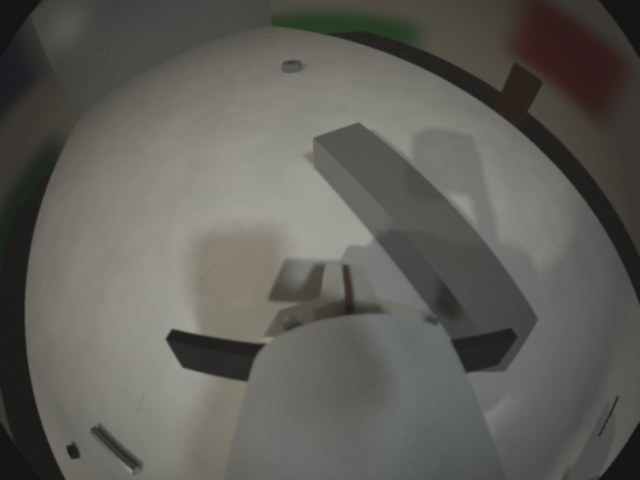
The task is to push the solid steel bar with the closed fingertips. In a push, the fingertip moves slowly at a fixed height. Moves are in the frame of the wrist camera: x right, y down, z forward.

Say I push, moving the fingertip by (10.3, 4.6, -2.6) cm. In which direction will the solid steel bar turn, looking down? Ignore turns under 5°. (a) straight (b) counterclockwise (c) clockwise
b
